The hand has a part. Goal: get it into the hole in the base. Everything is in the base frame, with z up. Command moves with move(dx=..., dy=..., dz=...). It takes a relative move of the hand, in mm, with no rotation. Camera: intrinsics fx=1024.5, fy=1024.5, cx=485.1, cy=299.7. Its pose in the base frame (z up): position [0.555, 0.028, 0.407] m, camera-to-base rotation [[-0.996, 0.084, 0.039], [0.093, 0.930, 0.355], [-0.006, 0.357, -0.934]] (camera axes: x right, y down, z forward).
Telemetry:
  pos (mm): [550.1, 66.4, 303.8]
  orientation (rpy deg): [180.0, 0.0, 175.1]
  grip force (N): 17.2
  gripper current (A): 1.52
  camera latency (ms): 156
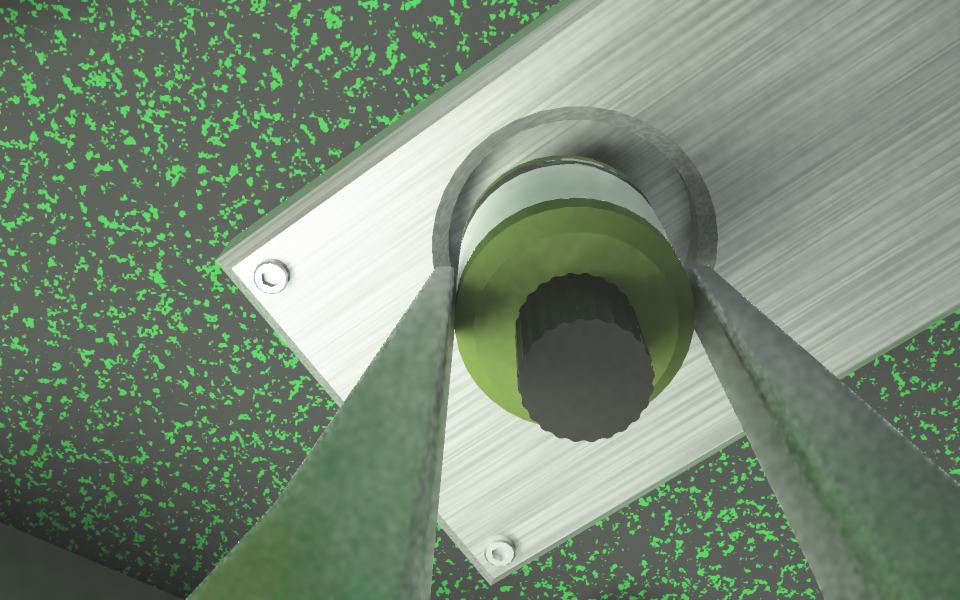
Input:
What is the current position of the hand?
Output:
[550.1, 66.4, 303.8]

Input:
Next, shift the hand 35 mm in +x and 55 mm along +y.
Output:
move(dx=35.0, dy=55.0, dz=0.0)

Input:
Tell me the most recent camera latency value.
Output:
156 ms

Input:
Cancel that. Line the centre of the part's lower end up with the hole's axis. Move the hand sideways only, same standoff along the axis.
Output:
move(dx=-1.9, dy=0.7, dz=0.0)
